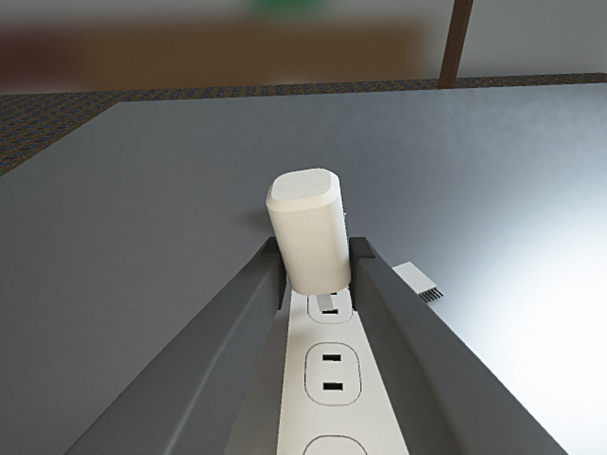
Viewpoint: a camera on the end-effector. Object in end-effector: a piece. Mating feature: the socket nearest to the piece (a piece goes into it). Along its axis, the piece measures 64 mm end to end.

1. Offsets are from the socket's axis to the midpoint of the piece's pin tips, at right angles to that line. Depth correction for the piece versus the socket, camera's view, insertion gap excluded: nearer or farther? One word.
farther
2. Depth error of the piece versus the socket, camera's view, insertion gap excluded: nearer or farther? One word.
nearer
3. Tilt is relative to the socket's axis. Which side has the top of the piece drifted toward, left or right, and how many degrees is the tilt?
Left, 9°
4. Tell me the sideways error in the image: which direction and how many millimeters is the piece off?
Left, 1.7 mm
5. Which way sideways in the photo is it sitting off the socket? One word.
left
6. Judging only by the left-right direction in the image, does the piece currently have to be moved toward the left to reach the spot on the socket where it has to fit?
No
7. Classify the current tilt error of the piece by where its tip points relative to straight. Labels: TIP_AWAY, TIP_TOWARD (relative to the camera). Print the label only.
TIP_AWAY
